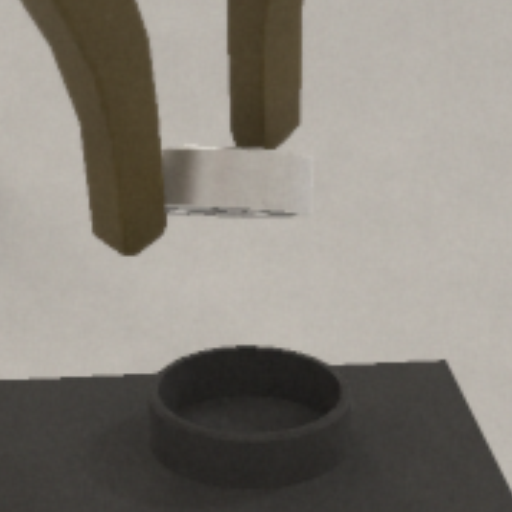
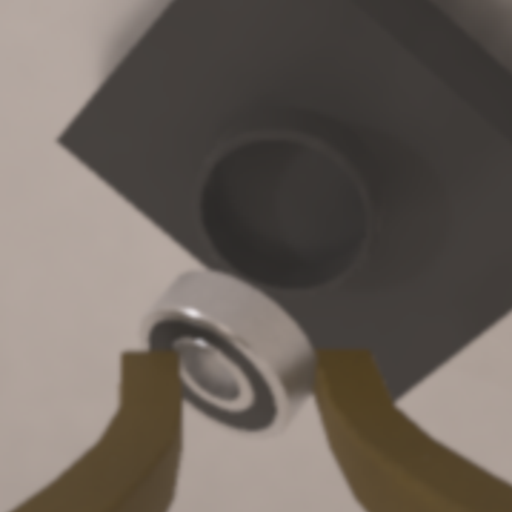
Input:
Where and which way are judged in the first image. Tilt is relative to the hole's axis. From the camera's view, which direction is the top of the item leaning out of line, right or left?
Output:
Right
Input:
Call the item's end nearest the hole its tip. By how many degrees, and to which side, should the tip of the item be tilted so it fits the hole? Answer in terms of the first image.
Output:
2° to the right
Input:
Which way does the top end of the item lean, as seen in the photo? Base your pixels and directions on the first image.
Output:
Right
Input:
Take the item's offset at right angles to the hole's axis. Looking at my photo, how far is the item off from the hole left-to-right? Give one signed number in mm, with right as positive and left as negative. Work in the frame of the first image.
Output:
-3.5 mm
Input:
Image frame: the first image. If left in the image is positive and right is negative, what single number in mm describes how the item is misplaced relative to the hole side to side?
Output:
+3.5 mm
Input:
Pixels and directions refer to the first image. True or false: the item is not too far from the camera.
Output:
False
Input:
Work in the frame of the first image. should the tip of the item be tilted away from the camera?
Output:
yes
